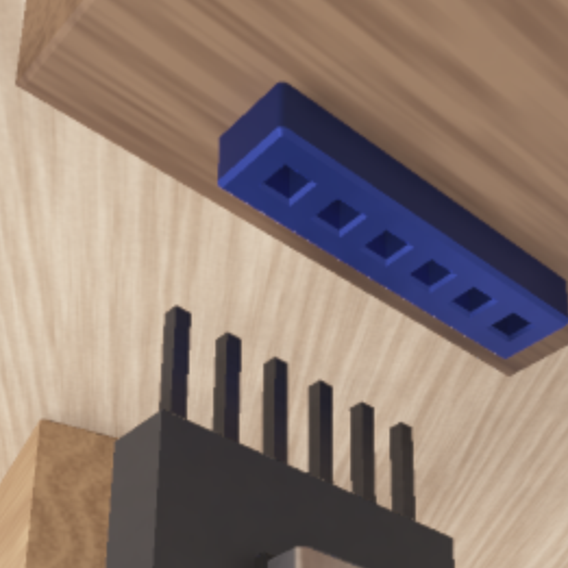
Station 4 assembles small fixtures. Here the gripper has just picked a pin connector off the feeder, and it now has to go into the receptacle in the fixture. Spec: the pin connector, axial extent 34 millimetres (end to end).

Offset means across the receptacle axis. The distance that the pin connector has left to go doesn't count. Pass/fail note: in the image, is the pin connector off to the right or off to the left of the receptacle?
Off to the left
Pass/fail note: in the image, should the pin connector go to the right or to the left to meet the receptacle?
To the right
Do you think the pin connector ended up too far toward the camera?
No
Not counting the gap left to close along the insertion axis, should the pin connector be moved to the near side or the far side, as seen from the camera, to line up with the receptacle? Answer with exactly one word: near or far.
near
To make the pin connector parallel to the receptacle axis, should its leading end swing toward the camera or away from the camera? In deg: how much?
0 degrees
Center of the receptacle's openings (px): (408, 262)
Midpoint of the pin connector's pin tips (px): (298, 375)
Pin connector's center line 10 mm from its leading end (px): (298, 478)
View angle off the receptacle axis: 51 degrees
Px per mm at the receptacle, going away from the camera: 8.4
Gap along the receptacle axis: 4.2 mm
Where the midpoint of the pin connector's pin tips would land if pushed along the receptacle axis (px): (298, 334)
